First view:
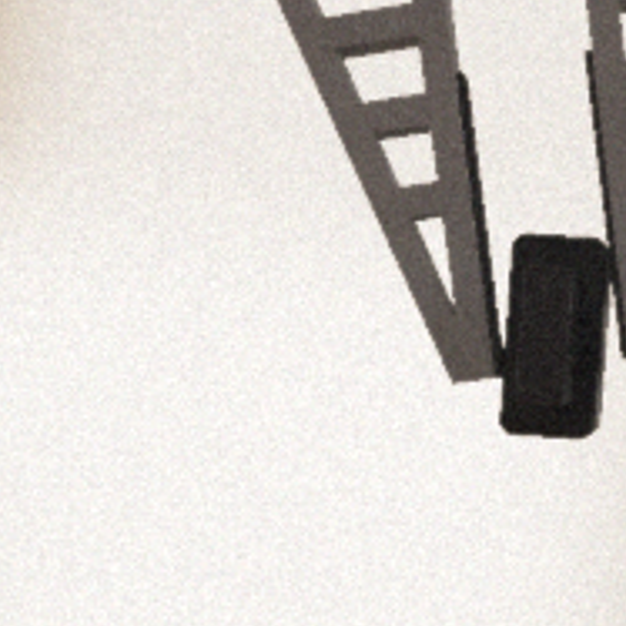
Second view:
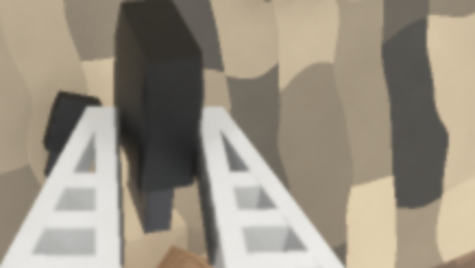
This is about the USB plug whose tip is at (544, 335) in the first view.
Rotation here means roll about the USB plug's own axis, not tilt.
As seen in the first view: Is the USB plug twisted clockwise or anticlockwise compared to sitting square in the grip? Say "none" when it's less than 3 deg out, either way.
clockwise

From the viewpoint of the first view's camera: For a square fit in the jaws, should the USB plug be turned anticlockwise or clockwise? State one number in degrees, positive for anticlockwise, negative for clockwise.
11.6
